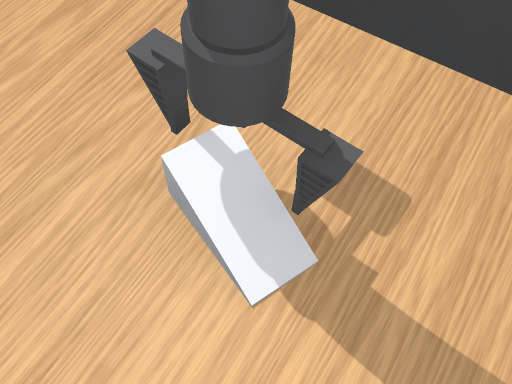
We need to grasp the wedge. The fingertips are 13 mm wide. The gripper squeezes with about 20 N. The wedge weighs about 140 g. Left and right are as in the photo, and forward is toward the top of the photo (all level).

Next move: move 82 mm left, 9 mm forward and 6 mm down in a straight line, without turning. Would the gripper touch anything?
Yes
